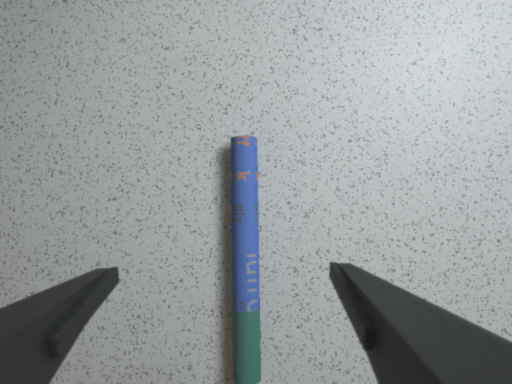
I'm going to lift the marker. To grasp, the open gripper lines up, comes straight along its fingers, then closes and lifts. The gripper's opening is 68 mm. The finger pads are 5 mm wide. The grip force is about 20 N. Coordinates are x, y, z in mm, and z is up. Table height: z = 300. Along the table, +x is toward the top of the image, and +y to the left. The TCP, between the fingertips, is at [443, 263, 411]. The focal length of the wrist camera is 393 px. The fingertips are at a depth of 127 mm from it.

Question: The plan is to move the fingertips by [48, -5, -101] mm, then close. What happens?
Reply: It's held firmly, and lifts cleanly.
